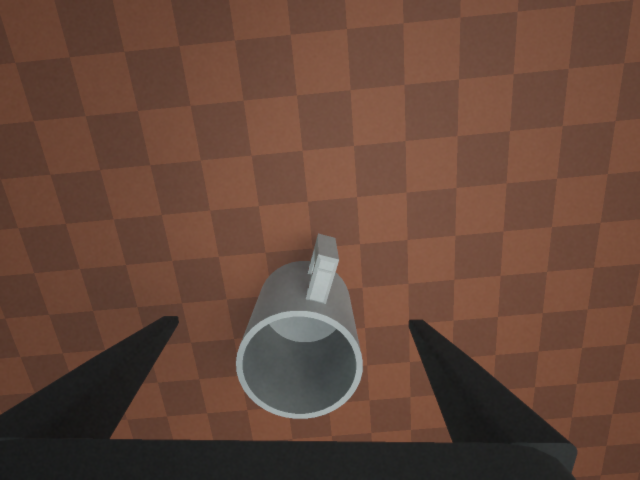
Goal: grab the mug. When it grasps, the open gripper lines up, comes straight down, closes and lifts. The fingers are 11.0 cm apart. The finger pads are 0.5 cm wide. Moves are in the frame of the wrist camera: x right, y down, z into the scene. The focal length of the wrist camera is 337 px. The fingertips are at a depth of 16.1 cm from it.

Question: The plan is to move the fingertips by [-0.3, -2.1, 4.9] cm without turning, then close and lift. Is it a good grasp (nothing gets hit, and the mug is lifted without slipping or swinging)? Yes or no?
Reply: Yes

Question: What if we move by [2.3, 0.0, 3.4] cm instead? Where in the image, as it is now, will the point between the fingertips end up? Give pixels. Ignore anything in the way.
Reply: [337, 307]

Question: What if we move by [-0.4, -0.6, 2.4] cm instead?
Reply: [290, 300]
